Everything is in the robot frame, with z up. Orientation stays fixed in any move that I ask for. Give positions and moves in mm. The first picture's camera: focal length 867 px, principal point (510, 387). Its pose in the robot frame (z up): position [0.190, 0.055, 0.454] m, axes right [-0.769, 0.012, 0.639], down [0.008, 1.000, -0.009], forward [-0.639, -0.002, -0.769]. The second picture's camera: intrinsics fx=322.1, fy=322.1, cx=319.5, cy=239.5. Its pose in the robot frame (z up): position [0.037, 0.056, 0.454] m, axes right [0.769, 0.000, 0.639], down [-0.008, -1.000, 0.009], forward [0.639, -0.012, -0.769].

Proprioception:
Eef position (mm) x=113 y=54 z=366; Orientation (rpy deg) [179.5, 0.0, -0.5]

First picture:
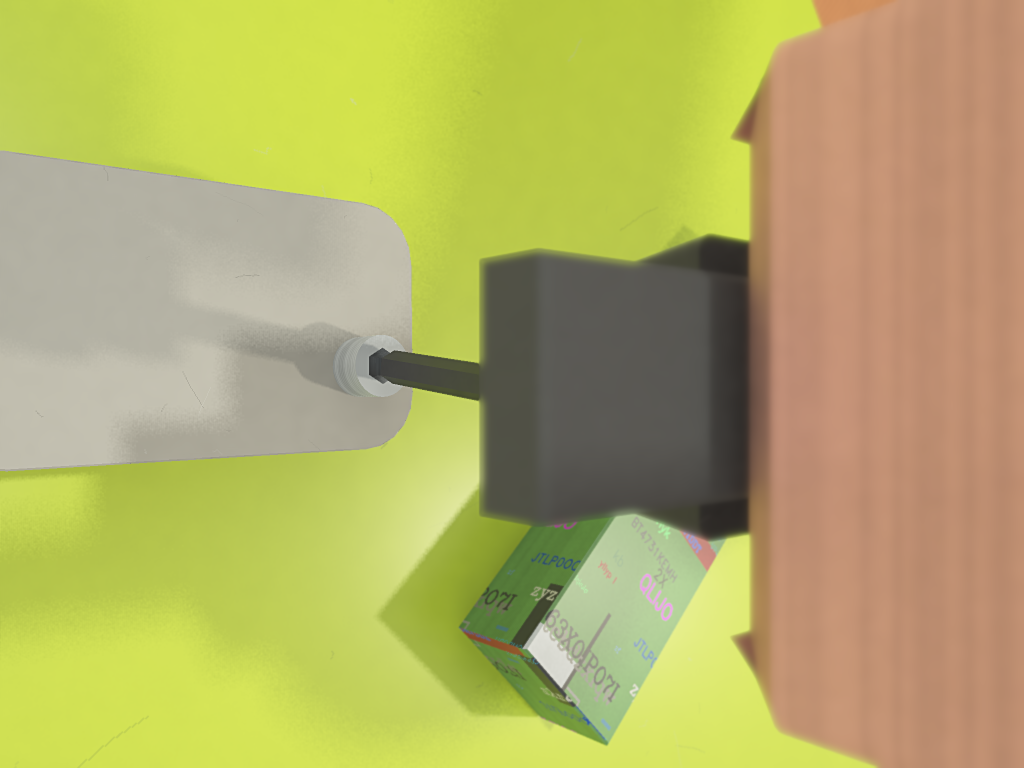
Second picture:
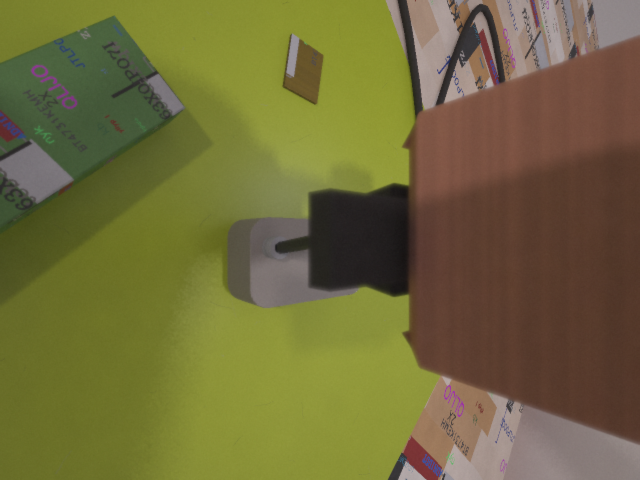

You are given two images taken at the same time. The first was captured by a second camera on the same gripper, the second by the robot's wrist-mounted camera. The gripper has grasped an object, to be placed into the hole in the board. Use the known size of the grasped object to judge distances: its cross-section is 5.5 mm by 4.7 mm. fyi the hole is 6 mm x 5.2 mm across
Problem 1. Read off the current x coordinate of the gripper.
113
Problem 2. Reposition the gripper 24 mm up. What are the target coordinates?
x=113 y=54 z=390
